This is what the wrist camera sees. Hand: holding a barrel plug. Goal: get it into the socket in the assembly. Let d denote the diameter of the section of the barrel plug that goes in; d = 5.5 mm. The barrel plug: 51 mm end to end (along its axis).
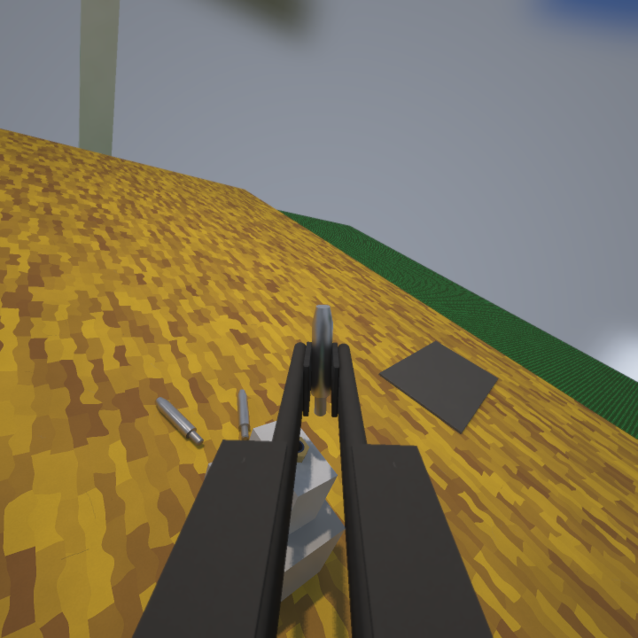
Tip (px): [320, 414]
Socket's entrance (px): [296, 445]
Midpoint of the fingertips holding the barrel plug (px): [321, 364]
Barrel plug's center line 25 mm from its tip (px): [321, 364]
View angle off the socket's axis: 44.5°
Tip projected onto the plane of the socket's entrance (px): [306, 444]
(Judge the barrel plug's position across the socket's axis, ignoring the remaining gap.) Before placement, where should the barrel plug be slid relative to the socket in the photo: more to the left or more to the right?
It should be slid more to the left.
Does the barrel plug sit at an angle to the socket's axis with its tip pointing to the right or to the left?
Right
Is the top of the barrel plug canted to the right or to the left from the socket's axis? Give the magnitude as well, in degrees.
Left, 18.9°
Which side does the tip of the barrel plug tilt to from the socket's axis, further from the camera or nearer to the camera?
Nearer
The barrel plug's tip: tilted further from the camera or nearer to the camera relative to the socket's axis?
Nearer
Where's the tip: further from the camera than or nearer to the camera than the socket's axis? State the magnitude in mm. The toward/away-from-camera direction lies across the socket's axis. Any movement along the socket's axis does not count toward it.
Further, 3.8 mm
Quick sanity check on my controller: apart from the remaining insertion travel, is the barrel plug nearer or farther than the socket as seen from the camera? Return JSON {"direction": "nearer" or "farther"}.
{"direction": "farther"}
